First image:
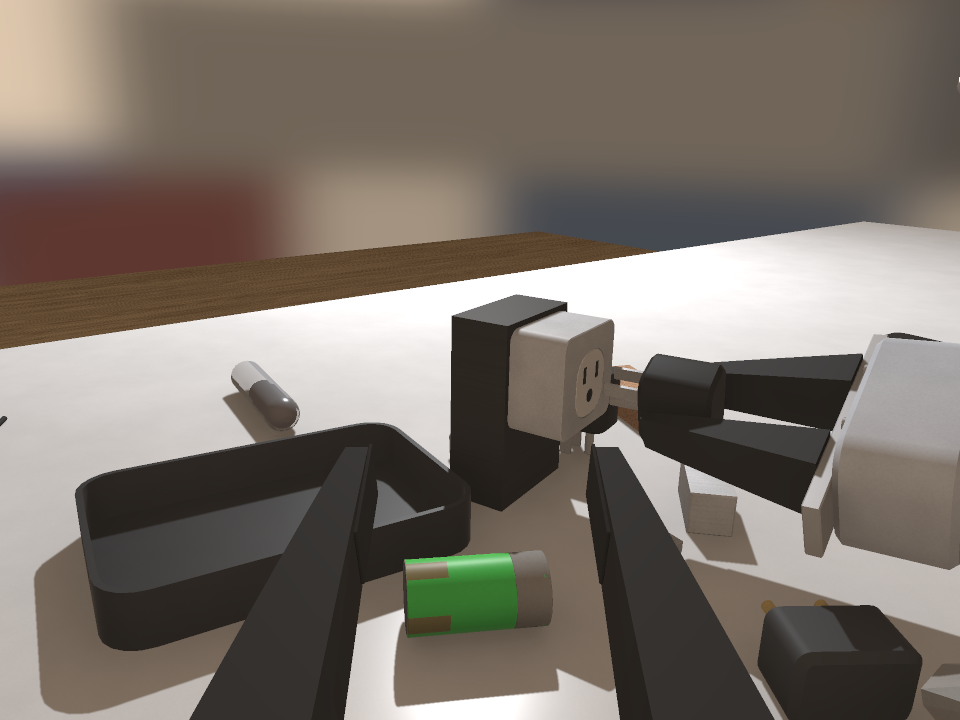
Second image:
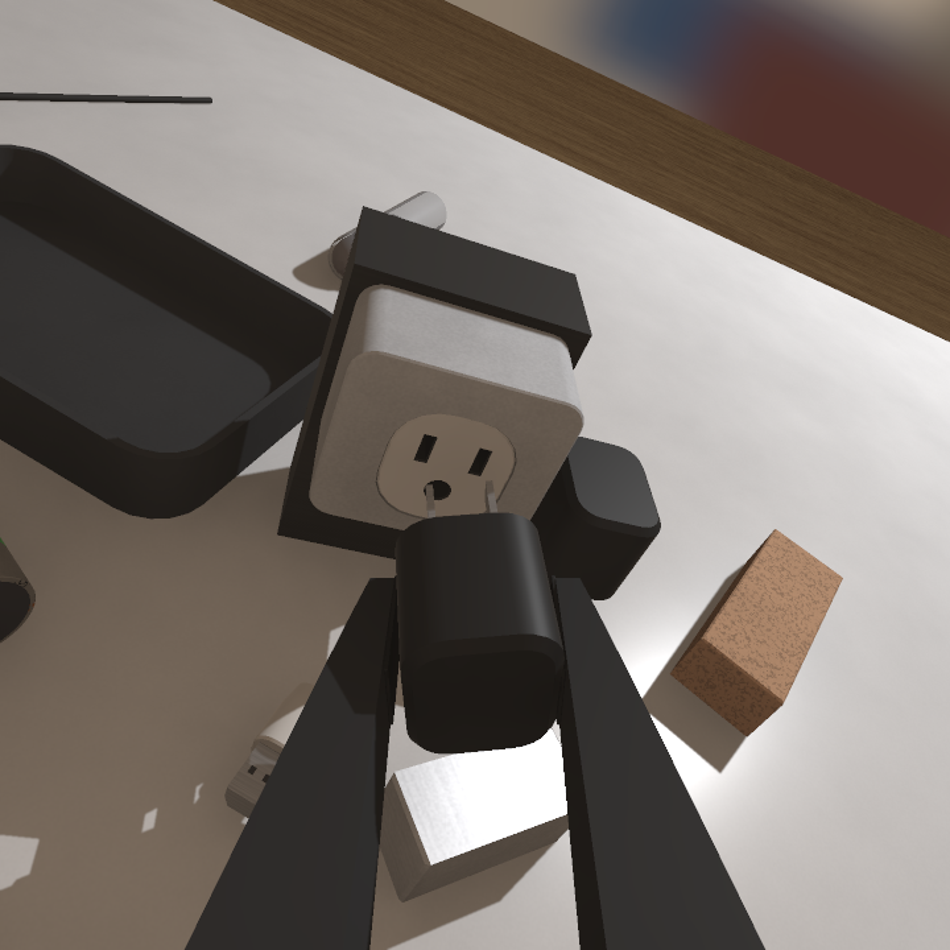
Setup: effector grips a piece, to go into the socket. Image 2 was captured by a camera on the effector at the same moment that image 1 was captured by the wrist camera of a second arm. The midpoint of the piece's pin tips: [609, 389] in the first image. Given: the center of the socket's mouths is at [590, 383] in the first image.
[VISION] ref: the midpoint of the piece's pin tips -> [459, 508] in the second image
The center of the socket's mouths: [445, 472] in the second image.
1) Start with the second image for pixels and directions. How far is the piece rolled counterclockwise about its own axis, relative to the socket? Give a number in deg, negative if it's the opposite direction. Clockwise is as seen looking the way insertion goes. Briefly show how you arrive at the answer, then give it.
Across its tip, its midline runs from [427, 510] to [491, 506]
Matched to the socket, that would run from [428, 503] to [489, 514]
So it's rolled about 20° counterclockwise
So: +20
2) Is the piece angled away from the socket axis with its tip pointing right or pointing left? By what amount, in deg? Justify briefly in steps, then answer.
Tip at [459, 508]
30 mm back along its center line: [473, 620]
If it were straight, that would be at [463, 618]
The difference has a component of 9.7 px right
At about 5.21 px/mm, that's 9.7 / 5.21 = 1.9 mm
Its rear end leans asin(1.9 / 30) = 4° that way, so its tip points left
So: Left, 4 deg
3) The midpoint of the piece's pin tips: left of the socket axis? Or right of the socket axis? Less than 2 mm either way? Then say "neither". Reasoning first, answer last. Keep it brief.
Tip at [459, 508], socket at [445, 472]
Gap along the axis ≈ 8.0 mm
Pushed straight in, it lands at [458, 483]
Its miss has a component of 12.5 px right
Scale that way ≈ 4.44 px/mm
Offset = 12.5 / 4.44 = 2.8 mm
So: Right
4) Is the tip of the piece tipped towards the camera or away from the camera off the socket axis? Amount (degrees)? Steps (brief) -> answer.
Tip at [459, 508]
30 mm back along its center line: [473, 620]
If it were straight, that would be at [463, 618]
The difference has a component of 2.5 px away from the camera
At about 3.22 px/mm, that's 2.5 / 3.22 = 0.8 mm
Its rear end leans asin(0.8 / 30) = 2° that way, so its tip points towards the camera
So: Towards, 2 deg
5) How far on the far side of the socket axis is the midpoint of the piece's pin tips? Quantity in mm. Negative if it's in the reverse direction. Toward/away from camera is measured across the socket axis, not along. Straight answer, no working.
+3.6
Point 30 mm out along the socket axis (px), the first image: [653, 396]
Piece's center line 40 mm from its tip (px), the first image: [698, 406]
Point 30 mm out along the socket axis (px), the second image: [447, 574]
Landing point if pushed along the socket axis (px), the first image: [593, 385]
